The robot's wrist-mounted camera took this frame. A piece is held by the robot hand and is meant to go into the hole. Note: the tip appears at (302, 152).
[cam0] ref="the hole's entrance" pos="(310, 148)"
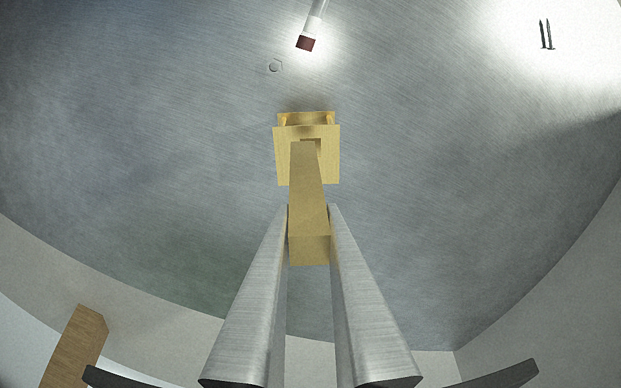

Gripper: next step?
Tilt the piece's tail end 2 deg left, pivoting on its tip. Shift the piece 6 mm right and 8 mm away from the camera. Then guide it straight in.
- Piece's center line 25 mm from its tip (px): (303, 168)
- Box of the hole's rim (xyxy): [299, 137, 321, 157]
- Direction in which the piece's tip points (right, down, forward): [-0.05, -0.54, 0.84]
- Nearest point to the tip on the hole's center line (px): (311, 162)
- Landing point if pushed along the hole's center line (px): (303, 138)
